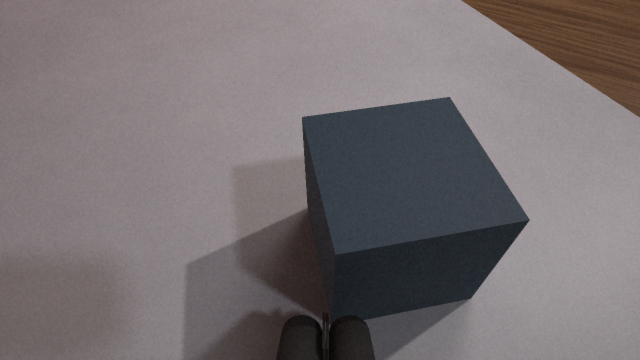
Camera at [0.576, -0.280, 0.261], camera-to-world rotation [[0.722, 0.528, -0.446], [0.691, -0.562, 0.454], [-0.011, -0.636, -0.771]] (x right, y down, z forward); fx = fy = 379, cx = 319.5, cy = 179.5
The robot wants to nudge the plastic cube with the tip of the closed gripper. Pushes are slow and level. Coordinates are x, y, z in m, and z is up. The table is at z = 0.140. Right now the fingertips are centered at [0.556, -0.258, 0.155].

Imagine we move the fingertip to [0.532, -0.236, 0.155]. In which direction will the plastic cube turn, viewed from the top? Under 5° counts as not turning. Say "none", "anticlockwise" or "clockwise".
clockwise
